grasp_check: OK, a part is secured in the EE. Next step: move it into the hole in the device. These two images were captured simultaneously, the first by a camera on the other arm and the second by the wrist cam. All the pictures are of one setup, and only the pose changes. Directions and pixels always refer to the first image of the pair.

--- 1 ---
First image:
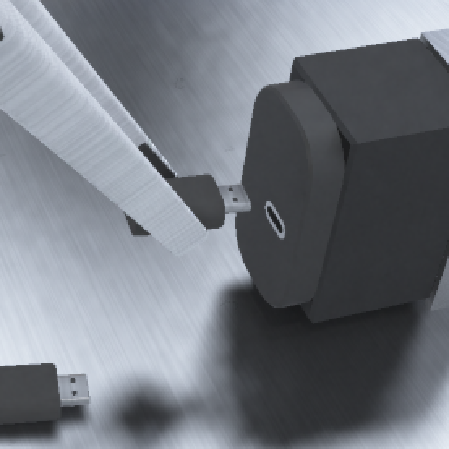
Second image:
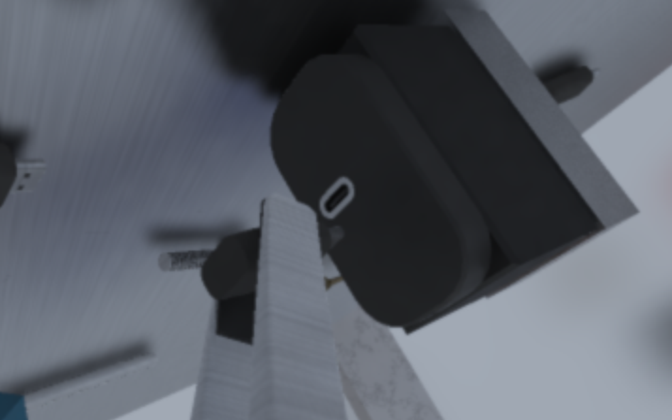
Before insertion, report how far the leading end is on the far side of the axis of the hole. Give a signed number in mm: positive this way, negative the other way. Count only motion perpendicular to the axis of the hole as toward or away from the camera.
-5.9

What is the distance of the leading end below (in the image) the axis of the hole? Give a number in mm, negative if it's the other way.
-6.3

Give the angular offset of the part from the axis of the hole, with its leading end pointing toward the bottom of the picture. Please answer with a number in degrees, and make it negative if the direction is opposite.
4

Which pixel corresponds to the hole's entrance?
(275, 219)

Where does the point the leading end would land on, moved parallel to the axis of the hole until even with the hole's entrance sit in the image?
(279, 190)

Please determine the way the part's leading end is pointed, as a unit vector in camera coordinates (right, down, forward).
[0.98, -0.11, 0.18]

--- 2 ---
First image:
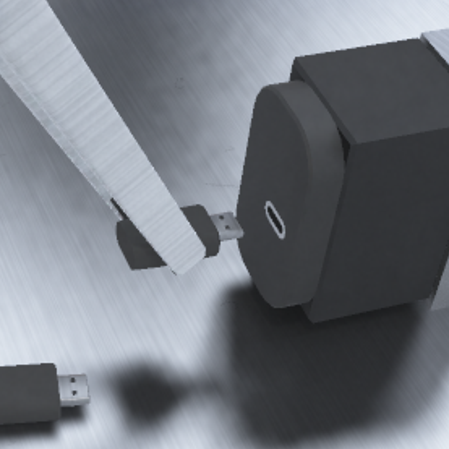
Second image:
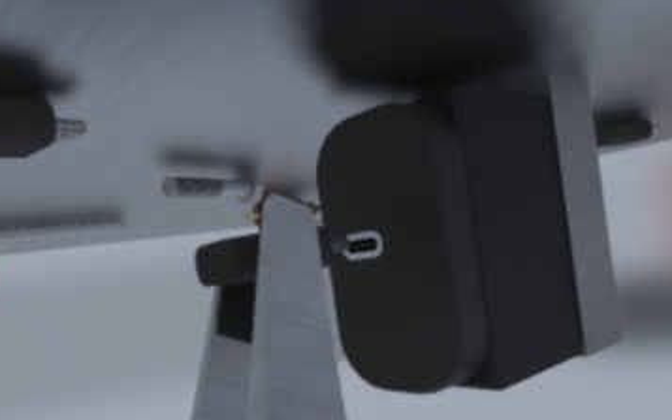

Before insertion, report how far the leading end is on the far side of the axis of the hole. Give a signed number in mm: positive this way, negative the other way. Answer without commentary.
1.6

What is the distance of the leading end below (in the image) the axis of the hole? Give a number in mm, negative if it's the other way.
-0.7

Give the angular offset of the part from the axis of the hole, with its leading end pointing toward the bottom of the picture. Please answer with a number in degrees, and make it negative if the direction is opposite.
0

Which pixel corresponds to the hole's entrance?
(275, 219)

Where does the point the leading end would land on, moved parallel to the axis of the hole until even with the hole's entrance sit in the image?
(272, 217)

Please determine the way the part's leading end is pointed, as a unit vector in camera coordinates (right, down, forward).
[0.95, -0.18, 0.24]

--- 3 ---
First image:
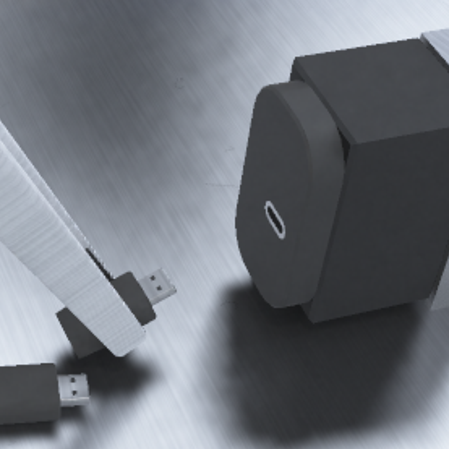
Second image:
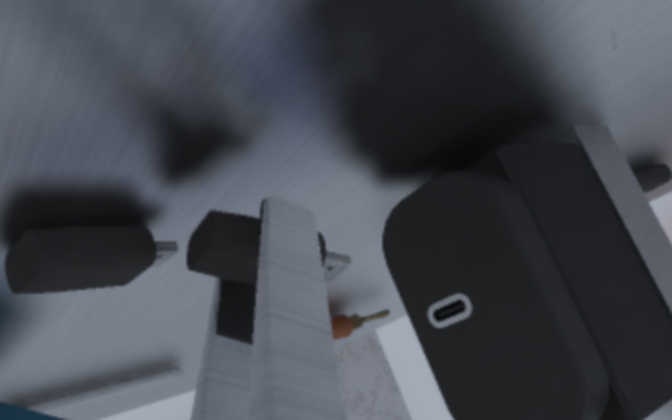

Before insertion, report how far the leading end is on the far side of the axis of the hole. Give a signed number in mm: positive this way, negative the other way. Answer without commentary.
9.8

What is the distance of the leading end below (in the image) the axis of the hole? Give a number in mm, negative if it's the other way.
9.0

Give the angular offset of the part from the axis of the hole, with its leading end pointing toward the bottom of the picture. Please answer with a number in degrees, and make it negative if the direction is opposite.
-18

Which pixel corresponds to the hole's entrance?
(275, 219)

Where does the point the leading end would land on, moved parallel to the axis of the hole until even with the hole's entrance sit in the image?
(267, 259)

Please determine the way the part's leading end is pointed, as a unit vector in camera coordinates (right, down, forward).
[0.88, -0.48, 0.03]
